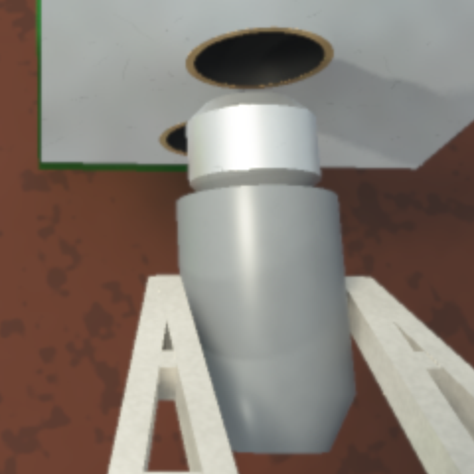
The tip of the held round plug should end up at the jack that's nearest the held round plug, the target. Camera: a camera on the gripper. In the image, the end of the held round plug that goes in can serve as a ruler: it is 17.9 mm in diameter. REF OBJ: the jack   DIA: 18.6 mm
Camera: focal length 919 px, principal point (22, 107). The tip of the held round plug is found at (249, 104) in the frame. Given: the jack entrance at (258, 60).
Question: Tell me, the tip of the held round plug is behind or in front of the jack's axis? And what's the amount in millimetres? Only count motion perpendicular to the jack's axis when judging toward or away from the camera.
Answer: 0 mm
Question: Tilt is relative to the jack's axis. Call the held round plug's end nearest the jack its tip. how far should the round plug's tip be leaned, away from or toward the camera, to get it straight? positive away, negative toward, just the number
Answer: +6°
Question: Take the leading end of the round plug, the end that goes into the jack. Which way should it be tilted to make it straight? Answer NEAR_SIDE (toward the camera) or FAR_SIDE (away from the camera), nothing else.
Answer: FAR_SIDE
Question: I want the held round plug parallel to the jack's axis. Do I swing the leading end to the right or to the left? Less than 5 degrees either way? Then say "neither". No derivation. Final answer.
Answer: neither
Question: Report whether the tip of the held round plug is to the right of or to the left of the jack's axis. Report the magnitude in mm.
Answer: 2 mm left
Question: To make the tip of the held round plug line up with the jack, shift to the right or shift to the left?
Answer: Right
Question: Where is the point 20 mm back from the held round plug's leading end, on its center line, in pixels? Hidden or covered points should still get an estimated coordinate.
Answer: (258, 244)
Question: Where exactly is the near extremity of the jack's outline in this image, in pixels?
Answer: (256, 31)
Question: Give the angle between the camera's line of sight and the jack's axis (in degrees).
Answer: 65
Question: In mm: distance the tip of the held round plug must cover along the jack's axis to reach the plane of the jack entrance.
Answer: 7 mm
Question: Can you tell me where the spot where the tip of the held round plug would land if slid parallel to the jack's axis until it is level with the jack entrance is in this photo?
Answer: (245, 62)
